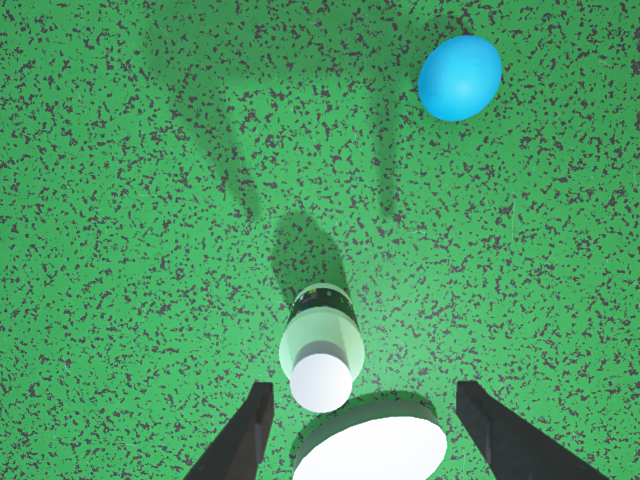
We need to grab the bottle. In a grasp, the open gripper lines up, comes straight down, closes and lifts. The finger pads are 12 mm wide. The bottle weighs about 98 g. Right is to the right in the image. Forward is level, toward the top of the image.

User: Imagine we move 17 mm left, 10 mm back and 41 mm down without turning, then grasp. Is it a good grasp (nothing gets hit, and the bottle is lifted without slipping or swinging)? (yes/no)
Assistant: yes

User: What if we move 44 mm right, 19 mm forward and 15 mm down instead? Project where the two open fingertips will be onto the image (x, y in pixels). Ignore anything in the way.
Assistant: [379, 337] and [544, 335]

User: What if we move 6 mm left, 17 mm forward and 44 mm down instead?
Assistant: [275, 318] and [410, 316]
